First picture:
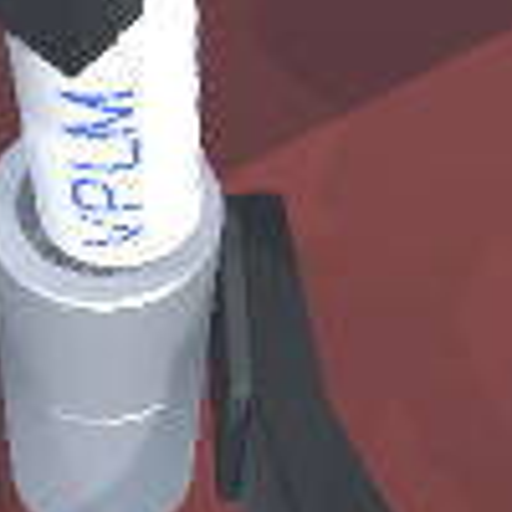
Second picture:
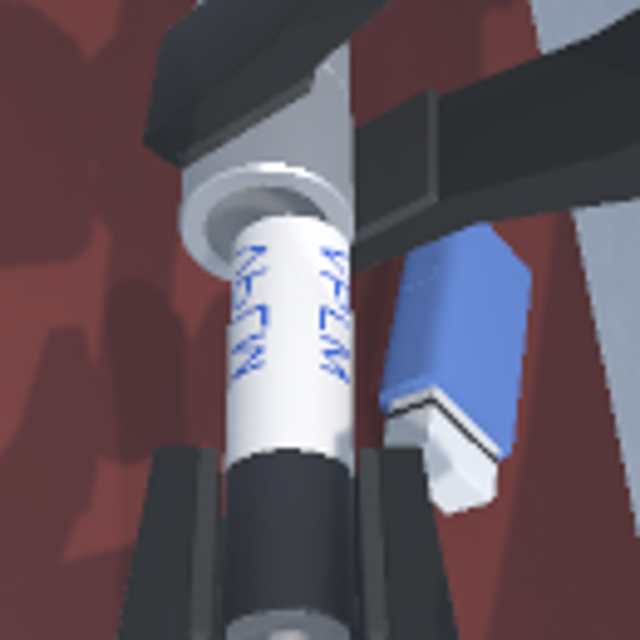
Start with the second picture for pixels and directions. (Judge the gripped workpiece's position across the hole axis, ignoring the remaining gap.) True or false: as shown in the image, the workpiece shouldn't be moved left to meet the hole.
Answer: False

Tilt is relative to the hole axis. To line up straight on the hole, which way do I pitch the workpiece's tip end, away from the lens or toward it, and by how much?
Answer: Away from the lens, 6°

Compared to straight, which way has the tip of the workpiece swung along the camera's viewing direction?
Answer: Toward the camera

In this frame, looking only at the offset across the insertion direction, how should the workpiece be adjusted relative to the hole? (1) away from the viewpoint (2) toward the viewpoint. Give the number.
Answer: 1

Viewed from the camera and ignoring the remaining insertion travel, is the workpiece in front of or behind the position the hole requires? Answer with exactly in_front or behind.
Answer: in_front

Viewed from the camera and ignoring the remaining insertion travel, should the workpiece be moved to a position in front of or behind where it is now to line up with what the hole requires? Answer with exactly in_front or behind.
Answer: behind
